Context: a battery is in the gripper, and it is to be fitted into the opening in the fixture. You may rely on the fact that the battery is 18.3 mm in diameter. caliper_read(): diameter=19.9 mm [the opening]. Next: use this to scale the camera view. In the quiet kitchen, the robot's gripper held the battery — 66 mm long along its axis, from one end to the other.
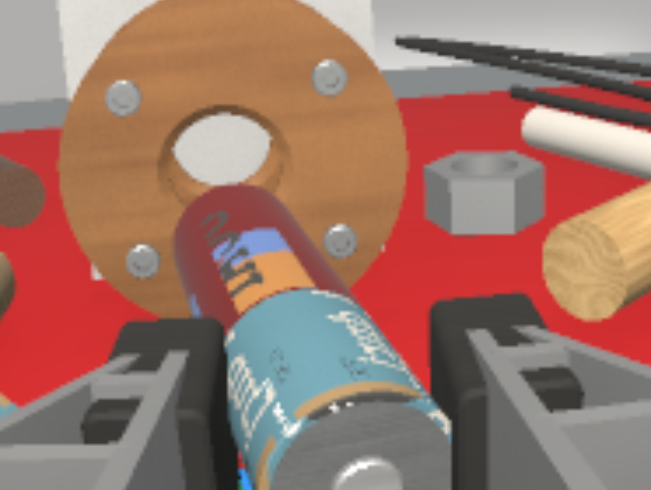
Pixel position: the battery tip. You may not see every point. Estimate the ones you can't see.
[234, 243]

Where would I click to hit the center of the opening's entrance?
[225, 171]

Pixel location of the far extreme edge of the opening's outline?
[232, 225]

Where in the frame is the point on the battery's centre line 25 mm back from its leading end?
[269, 309]

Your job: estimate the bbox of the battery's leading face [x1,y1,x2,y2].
[172, 182, 295, 301]

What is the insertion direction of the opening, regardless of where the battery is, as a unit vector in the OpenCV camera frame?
[-0.08, -0.24, 0.97]

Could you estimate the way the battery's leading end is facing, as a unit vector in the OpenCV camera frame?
[-0.21, -0.24, 0.95]

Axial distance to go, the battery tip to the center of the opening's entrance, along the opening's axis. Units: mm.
Unclear from nearly end-on: roughly 27 to 45 mm. A look from the side would settle it.

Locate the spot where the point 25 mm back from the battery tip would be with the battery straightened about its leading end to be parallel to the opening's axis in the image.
[243, 309]

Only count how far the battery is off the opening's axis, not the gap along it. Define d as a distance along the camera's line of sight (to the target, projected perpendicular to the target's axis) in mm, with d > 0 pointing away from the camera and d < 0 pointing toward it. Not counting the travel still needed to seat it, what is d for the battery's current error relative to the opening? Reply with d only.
2.6

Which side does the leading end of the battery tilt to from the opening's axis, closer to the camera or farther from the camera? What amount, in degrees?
1° closer

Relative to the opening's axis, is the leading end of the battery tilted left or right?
left

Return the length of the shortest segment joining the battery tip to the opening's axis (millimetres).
2.6
